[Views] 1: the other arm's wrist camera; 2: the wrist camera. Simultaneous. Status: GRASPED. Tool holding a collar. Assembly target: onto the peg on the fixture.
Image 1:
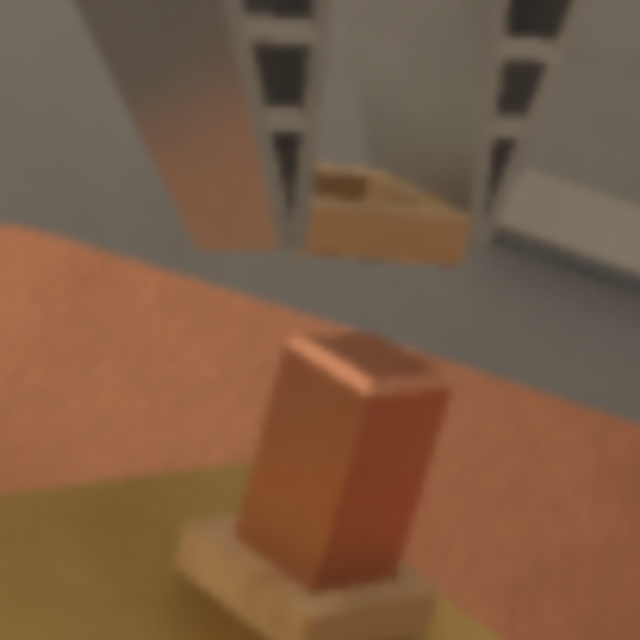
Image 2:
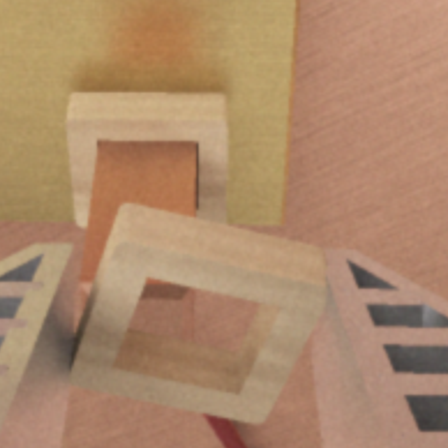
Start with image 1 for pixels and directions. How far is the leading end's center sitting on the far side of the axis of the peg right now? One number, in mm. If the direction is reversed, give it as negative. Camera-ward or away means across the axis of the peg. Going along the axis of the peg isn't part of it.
16.4
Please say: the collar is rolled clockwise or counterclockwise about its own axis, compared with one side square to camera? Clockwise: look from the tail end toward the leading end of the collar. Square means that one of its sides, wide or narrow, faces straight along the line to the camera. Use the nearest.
counterclockwise
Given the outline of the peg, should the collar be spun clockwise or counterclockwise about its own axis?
counterclockwise
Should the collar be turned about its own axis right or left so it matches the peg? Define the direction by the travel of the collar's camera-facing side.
right
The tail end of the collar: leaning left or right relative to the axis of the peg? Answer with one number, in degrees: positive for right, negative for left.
-4
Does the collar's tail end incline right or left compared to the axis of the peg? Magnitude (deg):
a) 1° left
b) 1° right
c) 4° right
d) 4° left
d
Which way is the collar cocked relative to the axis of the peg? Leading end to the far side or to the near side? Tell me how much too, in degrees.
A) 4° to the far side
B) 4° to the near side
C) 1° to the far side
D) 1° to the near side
B
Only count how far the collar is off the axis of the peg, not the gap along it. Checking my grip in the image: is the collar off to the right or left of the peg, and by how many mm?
Left, 7.5 mm
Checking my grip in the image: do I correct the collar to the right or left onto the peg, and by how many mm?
Right, 7.5 mm
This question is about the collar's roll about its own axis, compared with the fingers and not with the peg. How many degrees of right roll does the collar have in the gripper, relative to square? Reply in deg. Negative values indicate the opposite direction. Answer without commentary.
-16
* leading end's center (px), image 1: (336, 233)
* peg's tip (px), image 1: (372, 354)
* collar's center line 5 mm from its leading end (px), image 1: (344, 192)
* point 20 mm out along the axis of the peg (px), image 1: (418, 185)
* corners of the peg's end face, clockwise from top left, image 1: (303, 336), (372, 331), (440, 372), (372, 379)
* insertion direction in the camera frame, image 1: [-0.18, 0.87, 0.46]
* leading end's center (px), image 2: (195, 296)
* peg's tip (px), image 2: (137, 327)
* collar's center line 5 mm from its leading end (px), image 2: (195, 332)
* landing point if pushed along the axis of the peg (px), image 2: (196, 241)
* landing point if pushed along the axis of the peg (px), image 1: (320, 293)
